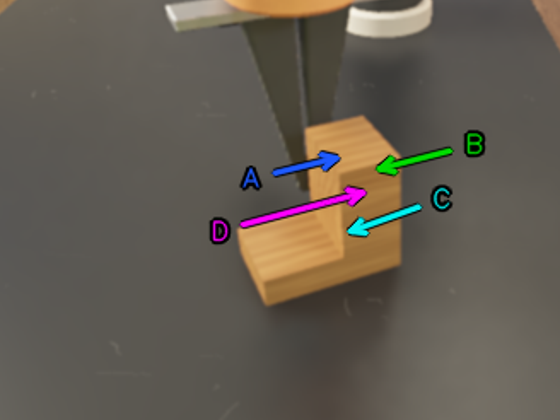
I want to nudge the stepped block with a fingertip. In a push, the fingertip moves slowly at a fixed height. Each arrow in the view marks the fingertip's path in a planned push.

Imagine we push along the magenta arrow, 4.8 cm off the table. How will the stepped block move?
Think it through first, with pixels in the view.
The push goes from (242, 224) to (362, 192).
In the view, it goes mostly right.
The center of mass is at (338, 211). Projected to the push's height, it's at (336, 181).
The push's line passes below the center of mass.
Pushing right, below the center of mass, turns it counterclockwise.
Answer: It slides, and turns counterclockwise by about 30° (seen from above).
